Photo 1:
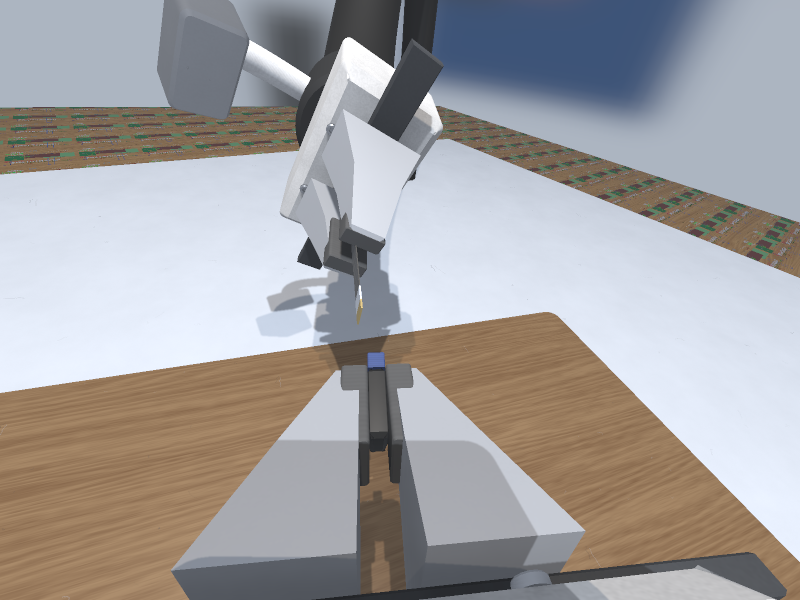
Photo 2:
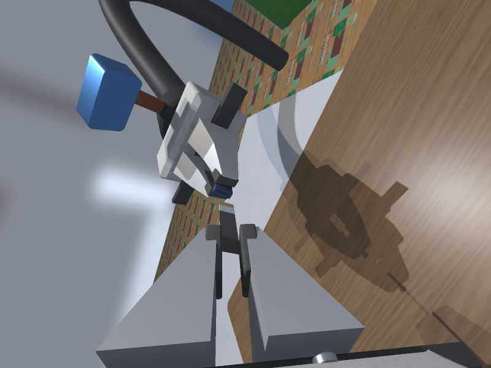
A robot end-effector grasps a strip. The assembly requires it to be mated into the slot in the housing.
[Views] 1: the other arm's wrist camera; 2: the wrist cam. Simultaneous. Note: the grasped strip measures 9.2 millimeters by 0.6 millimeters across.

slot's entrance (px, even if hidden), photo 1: (375, 363)
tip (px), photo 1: (359, 316)
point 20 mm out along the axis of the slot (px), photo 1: (373, 311)
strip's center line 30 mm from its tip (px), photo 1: (354, 256)
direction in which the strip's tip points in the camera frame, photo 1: [0.14, 0.76, -0.63]
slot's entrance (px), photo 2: (222, 193)
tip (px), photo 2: (226, 203)
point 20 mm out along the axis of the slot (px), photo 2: (222, 210)
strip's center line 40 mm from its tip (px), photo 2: (230, 251)
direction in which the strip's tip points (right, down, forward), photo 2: [-0.13, -0.45, 0.88]
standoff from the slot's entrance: 18 mm
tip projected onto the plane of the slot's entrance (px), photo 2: (225, 188)
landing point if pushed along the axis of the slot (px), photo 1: (360, 363)

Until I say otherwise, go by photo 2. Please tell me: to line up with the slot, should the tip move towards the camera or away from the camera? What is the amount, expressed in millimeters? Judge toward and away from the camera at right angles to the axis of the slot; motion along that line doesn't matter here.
away, 4 mm

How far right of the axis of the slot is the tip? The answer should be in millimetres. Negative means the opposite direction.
+2

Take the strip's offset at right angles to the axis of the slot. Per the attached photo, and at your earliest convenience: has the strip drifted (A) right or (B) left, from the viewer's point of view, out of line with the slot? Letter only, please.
A

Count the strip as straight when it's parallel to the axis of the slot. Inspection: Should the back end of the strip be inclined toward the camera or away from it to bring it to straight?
The back end should be inclined 3° away from the camera.

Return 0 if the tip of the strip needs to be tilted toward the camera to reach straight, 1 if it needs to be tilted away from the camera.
0

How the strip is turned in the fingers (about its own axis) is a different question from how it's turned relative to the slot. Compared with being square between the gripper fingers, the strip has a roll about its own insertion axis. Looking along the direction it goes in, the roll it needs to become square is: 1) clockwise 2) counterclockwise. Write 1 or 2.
2

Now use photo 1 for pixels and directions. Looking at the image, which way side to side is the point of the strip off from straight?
Right

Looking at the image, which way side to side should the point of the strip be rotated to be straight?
Left
